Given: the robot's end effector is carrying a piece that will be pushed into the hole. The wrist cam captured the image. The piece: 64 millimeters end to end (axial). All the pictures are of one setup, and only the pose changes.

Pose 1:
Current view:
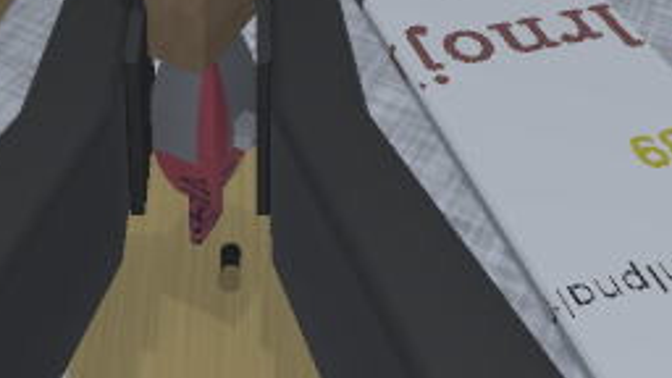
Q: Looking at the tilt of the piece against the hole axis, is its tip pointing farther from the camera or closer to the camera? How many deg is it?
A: 0.0°
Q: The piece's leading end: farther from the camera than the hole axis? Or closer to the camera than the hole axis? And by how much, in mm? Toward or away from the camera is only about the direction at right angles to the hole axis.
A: 3.4 mm farther
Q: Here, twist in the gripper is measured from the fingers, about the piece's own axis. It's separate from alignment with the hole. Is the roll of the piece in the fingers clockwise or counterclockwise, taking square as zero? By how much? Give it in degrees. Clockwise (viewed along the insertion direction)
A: 27.9° clockwise
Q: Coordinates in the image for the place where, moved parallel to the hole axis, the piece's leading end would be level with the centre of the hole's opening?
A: (207, 245)

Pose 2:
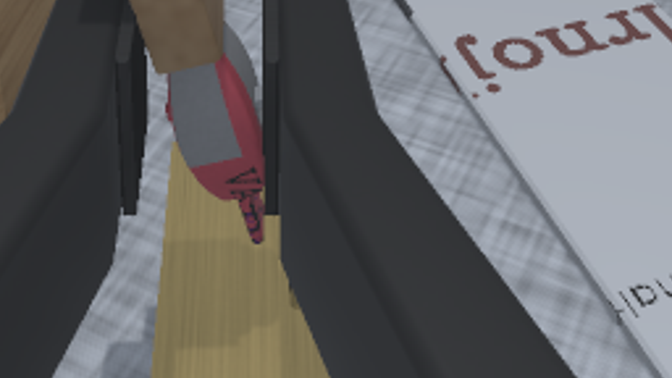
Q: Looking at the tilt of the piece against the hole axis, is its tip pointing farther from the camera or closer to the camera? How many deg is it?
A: 1.4° closer
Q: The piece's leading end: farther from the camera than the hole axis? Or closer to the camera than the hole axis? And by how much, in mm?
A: 0.6 mm farther
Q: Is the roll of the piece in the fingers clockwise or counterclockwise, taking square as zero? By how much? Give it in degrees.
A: 0.2° clockwise
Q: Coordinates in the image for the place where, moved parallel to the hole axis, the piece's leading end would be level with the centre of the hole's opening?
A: (262, 283)

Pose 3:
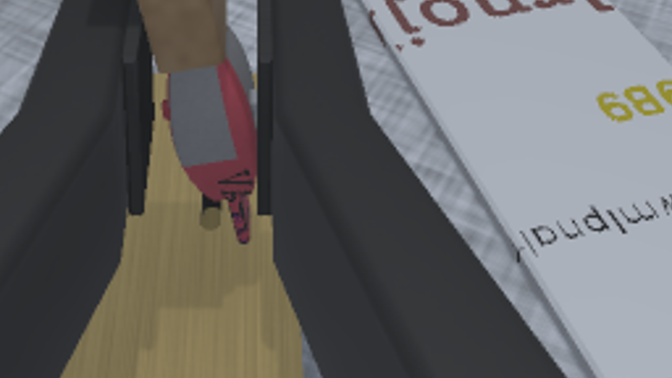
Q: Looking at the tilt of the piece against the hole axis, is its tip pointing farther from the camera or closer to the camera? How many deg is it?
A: 0.7° closer
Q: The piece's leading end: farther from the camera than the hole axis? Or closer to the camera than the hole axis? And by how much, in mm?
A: 5.8 mm closer
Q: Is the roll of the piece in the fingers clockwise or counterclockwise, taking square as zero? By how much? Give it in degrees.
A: 0.0°
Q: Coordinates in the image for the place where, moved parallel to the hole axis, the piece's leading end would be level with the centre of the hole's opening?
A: (244, 243)

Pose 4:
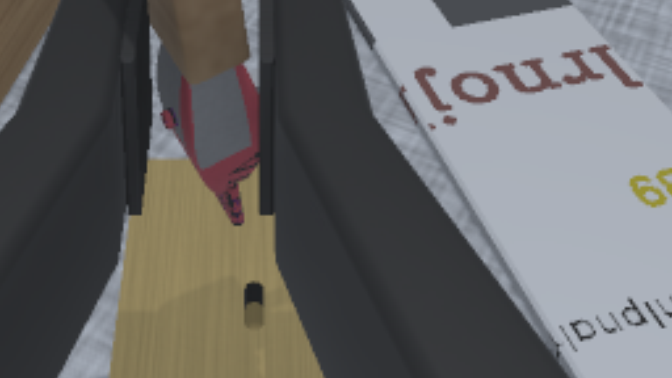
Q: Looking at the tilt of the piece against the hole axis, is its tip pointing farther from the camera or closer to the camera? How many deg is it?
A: 7.3° farther
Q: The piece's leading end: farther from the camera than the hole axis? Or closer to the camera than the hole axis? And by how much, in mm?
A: 0.7 mm farther
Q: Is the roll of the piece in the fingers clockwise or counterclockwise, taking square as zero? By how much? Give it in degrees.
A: 27.4° counterclockwise
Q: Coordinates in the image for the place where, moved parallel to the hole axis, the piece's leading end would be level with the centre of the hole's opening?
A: (230, 300)

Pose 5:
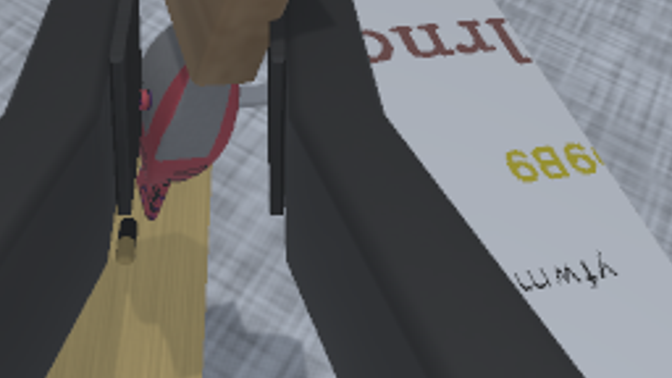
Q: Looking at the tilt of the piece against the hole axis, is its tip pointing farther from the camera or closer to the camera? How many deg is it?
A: 4.1° farther
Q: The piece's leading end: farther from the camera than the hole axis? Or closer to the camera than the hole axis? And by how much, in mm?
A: 2.5 mm closer
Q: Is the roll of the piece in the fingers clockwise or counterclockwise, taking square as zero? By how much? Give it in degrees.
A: 18.9° counterclockwise
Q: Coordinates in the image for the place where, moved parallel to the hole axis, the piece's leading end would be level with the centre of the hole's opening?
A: (137, 259)

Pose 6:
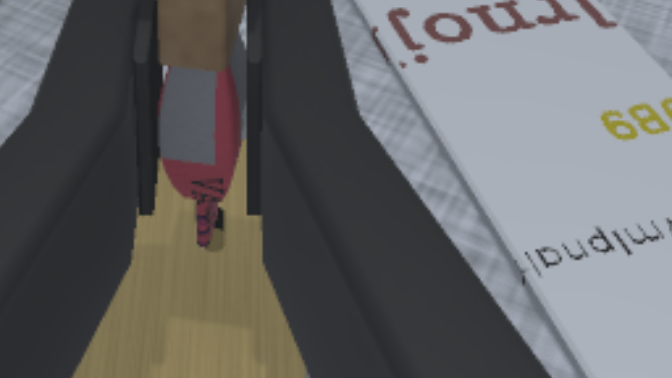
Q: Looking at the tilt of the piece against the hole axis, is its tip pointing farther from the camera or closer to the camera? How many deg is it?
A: 0.0°
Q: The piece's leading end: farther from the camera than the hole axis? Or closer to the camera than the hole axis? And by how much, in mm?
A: 4.1 mm closer
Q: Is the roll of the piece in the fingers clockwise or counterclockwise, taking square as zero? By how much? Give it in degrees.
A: 10.1° clockwise
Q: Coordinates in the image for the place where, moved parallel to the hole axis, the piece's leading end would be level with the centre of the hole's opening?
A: (208, 255)

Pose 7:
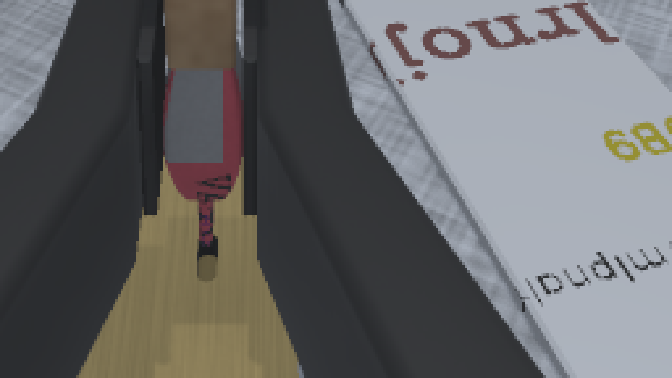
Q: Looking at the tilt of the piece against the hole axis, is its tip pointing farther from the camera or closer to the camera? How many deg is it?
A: 0.0°
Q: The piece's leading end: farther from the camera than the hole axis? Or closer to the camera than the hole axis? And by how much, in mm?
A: 0.0 mm
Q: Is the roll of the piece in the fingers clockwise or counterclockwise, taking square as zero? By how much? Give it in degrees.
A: 0.0°
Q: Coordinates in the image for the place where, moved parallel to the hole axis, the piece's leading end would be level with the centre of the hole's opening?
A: (207, 256)

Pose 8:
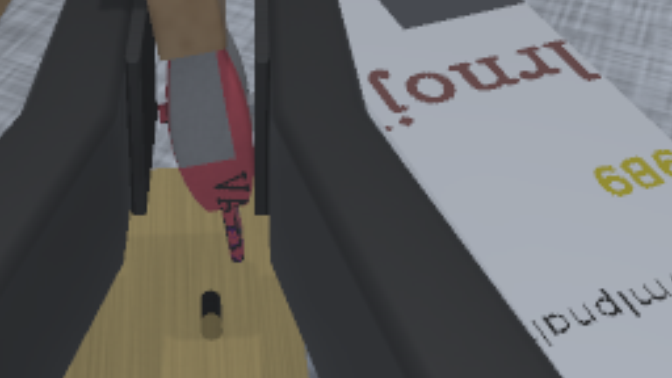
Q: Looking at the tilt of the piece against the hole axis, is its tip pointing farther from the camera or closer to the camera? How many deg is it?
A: 6.0° closer
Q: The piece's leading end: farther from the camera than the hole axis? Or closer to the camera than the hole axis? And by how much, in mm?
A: 1.2 mm farther
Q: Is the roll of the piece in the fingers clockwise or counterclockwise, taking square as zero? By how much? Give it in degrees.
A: 2.6° counterclockwise
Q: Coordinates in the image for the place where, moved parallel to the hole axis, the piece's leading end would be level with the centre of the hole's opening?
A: (238, 305)
